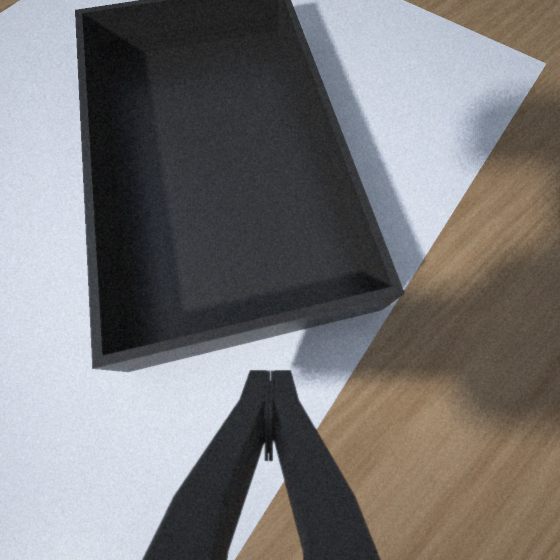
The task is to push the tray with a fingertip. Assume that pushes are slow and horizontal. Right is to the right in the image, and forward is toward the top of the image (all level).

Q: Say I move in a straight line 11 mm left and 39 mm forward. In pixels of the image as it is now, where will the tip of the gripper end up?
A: [245, 291]

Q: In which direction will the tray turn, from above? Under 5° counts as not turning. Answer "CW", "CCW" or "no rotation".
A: no rotation

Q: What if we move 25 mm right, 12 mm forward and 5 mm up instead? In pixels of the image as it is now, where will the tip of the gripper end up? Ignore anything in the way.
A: [336, 356]

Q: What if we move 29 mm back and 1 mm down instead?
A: [269, 474]

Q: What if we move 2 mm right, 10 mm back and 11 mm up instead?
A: [275, 421]

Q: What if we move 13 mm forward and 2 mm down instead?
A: [271, 355]

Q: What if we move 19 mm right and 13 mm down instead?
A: [315, 389]

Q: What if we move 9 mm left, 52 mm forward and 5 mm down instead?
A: [251, 267]

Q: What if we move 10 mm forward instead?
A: [270, 362]
